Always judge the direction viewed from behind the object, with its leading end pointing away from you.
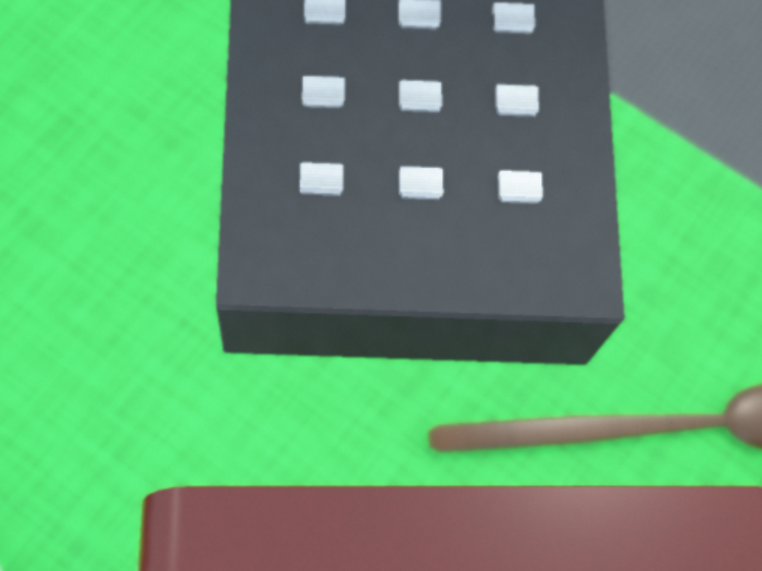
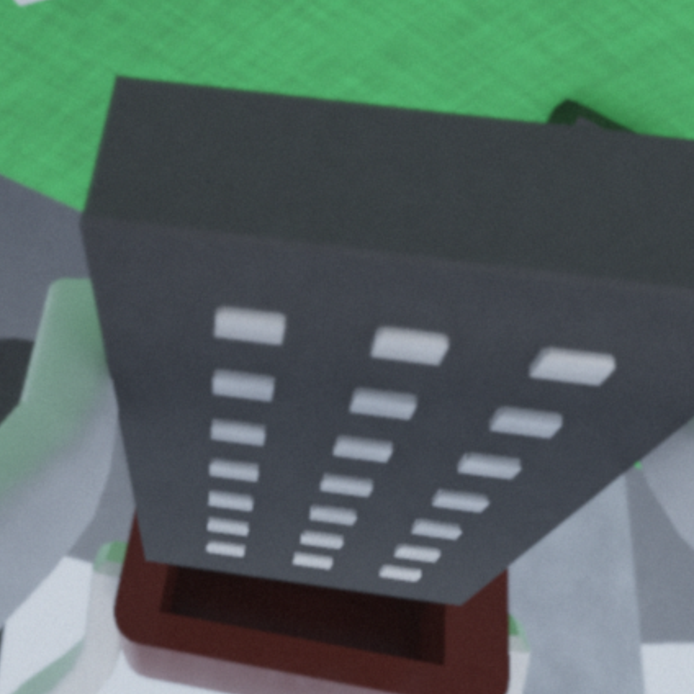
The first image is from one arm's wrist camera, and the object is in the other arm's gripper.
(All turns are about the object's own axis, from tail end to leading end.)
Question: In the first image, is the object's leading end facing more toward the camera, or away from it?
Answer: toward

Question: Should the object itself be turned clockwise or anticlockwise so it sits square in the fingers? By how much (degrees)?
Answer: anticlockwise, 6°
